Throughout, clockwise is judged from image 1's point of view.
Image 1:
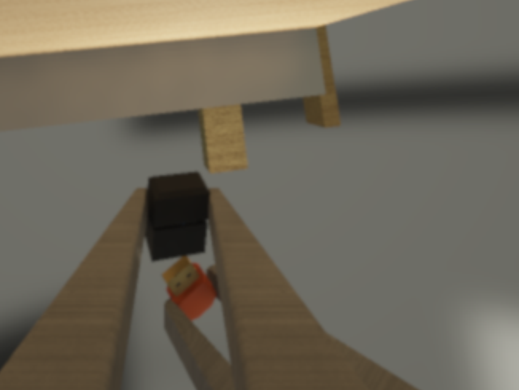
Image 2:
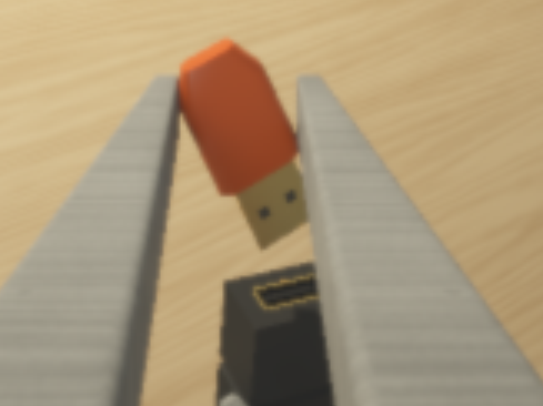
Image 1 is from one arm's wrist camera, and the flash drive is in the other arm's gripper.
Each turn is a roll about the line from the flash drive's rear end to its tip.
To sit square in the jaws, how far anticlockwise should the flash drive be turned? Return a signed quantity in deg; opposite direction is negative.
12
